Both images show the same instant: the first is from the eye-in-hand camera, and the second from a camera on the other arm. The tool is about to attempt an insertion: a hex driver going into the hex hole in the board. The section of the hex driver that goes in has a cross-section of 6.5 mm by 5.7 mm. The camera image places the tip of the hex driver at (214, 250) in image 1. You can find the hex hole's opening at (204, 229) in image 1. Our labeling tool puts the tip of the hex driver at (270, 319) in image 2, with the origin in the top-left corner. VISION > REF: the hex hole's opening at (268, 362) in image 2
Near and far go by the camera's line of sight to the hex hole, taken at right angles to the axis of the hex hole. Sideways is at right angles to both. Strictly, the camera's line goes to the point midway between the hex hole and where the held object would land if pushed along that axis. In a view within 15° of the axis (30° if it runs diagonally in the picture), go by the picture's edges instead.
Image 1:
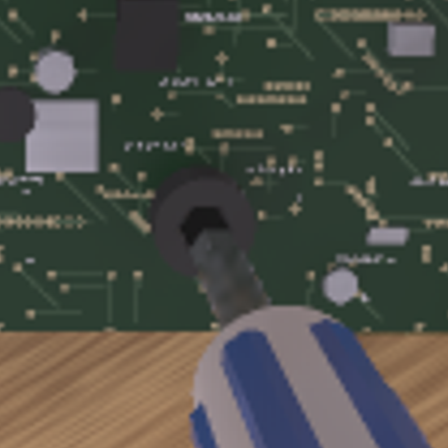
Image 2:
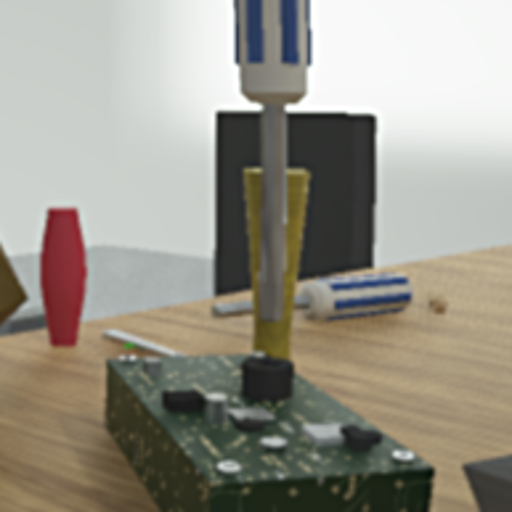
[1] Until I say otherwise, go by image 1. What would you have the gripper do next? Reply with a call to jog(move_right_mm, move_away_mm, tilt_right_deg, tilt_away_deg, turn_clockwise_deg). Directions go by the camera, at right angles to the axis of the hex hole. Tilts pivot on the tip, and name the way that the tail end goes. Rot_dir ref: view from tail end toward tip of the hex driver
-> jog(0.0, 0.0, 0, 0, 0)

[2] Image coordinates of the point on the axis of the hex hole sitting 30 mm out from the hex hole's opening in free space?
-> (232, 287)

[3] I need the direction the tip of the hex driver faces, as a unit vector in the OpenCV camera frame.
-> [-0.01, -0.37, 0.93]

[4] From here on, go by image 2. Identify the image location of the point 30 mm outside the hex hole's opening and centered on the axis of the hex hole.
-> (272, 248)

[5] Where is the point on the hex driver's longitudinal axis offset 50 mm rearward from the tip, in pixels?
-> (274, 124)

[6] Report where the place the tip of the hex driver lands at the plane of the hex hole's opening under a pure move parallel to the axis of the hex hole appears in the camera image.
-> (268, 362)

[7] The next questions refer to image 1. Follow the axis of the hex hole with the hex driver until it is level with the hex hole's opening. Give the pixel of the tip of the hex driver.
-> (204, 229)
